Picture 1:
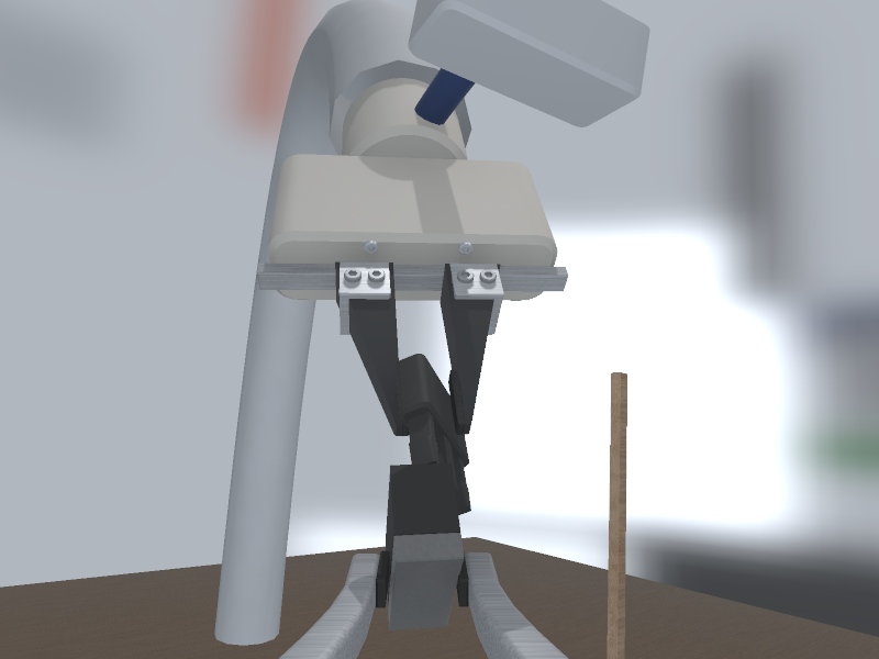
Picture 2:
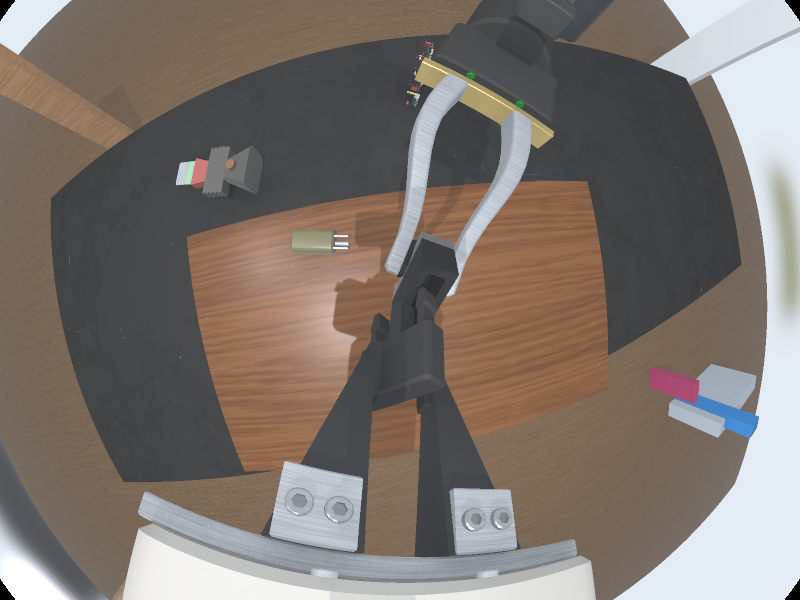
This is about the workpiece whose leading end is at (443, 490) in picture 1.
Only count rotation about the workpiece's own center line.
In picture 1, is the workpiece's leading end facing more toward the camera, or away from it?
toward
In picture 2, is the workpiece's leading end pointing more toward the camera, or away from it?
away
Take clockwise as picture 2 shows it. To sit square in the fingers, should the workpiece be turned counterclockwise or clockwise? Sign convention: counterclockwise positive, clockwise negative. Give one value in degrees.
+28
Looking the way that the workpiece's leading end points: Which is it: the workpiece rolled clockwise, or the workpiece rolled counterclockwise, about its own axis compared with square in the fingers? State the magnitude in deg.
clockwise, 28°
